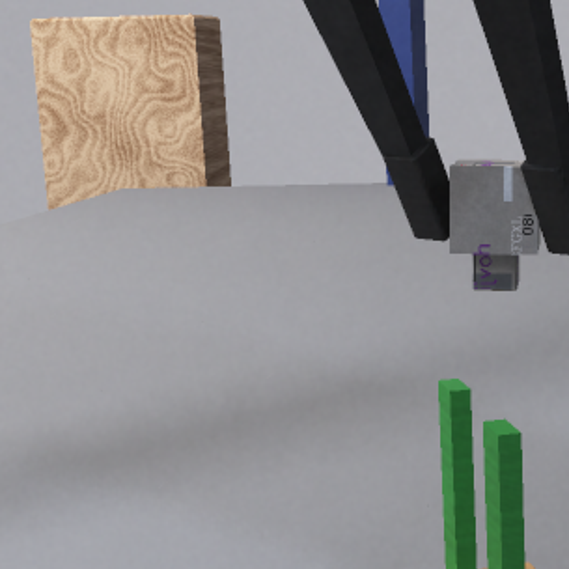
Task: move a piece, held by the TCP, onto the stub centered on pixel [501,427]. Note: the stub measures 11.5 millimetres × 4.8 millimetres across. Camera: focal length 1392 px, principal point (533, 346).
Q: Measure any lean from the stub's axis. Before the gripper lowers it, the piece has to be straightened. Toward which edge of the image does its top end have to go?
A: Left
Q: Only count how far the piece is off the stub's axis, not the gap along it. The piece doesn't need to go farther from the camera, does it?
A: No, it doesn't.
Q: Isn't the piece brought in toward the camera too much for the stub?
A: No
